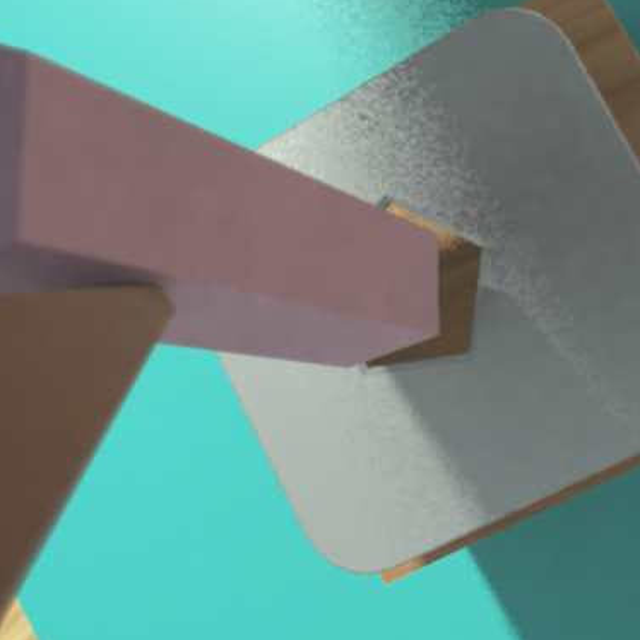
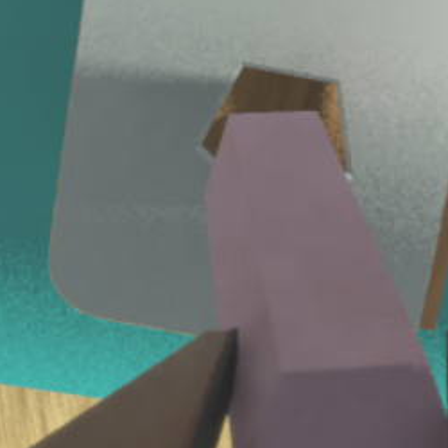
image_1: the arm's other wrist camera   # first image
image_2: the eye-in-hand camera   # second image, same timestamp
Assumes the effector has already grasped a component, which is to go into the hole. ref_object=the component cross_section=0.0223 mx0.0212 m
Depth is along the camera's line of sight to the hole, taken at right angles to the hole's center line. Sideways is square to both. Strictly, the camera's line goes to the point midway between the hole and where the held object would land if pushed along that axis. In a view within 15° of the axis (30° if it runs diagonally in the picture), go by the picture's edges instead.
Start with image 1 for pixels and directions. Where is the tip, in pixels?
(372, 286)

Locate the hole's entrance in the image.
(403, 290)

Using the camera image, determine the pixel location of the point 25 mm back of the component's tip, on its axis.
(296, 264)

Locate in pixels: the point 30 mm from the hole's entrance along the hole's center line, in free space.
(343, 303)

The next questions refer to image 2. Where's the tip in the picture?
(274, 169)

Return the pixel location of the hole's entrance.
(277, 137)

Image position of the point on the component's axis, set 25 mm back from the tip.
(289, 222)

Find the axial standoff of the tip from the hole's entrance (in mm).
16.7

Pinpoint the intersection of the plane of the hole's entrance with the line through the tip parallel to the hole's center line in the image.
(284, 142)

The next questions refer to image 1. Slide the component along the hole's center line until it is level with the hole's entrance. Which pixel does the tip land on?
(403, 280)

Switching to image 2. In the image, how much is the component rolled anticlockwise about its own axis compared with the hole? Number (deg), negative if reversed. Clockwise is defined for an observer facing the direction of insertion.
10.4

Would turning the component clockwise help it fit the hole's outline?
Yes.

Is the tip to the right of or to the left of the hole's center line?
Right

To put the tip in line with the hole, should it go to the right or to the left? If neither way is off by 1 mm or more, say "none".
Left

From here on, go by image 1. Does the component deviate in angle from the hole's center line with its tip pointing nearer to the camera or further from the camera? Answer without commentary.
Nearer

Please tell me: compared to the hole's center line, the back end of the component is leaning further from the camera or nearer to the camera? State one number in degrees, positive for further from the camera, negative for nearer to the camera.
3.7
